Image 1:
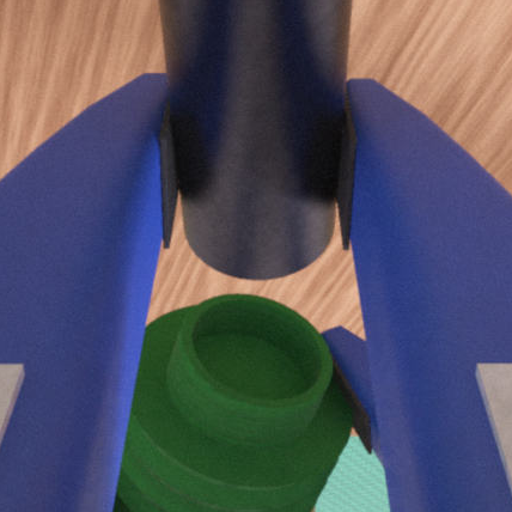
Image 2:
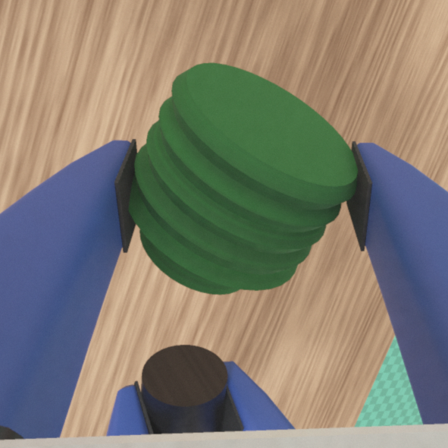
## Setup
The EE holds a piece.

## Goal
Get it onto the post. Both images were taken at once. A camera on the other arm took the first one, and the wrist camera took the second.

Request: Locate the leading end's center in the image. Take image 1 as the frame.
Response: [258, 347]

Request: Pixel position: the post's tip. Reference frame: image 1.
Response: [259, 218]

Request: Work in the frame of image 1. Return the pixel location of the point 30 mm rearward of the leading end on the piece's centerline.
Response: [208, 468]

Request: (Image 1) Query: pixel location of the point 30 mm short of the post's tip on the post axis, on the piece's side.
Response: [261, 343]

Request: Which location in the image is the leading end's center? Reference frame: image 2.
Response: [196, 250]

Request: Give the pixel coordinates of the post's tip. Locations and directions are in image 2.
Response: [185, 373]

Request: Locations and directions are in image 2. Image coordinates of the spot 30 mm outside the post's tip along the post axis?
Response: [195, 267]

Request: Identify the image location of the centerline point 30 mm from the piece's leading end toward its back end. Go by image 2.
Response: [267, 136]

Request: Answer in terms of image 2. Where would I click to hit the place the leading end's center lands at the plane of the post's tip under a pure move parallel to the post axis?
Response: [185, 368]

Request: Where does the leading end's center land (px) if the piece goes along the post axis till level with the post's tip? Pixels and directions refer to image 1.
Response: [255, 210]

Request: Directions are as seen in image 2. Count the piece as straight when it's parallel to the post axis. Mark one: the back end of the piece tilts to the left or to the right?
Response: right

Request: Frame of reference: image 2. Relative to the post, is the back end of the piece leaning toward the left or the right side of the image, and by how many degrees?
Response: Toward the right side, 21 degrees

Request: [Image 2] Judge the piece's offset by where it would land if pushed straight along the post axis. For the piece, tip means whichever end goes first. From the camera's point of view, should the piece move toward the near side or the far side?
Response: Toward the near side.

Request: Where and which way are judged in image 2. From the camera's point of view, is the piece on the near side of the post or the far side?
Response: The far side.

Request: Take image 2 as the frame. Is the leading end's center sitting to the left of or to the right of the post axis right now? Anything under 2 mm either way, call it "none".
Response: none

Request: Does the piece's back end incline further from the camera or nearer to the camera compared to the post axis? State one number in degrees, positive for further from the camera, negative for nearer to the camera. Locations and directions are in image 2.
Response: -5

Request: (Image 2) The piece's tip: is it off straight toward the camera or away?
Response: Away, by 5°.
